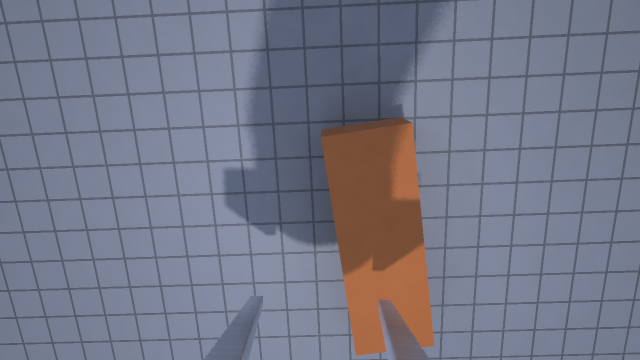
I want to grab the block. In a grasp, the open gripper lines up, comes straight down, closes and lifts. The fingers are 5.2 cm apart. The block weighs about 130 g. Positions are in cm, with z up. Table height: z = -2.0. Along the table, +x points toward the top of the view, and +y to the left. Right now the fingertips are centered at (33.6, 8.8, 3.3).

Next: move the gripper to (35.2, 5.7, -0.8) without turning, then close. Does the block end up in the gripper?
Yes.

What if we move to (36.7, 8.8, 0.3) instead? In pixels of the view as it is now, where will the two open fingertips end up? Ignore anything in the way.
(270, 212) and (372, 215)

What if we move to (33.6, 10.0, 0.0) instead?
(251, 265) and (347, 268)
